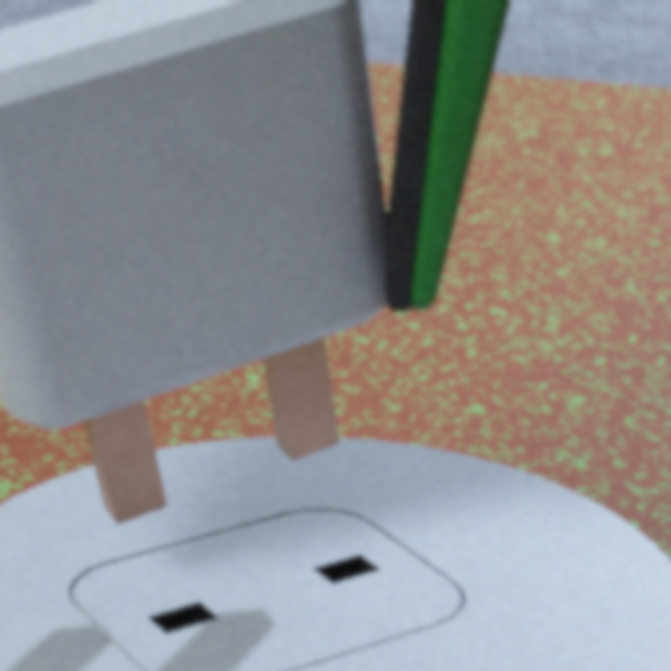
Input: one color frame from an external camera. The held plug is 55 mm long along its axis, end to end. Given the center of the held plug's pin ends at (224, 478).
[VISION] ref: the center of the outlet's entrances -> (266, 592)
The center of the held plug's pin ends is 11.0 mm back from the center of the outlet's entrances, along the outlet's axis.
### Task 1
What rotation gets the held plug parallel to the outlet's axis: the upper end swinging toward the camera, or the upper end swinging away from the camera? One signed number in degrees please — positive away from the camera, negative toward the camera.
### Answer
6

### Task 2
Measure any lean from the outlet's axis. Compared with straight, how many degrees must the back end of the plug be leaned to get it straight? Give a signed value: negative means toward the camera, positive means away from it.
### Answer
+6°
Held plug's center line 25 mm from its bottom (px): (185, 284)

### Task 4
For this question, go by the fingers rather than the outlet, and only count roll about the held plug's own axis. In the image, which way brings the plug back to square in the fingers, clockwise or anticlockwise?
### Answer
clockwise

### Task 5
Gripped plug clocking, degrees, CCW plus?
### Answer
+25°

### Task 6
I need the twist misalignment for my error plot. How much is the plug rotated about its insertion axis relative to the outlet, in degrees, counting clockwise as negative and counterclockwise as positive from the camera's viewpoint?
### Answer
-7°

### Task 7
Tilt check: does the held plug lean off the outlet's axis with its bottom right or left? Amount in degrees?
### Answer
9° right

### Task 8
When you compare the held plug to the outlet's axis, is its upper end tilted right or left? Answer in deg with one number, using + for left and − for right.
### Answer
9
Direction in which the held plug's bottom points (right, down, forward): [0.14, 0.79, 0.60]
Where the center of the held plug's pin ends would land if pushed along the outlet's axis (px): (225, 561)

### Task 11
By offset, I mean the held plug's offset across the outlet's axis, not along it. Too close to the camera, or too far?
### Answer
Too far.

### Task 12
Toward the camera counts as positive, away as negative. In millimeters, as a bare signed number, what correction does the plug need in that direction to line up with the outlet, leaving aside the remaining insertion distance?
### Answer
8
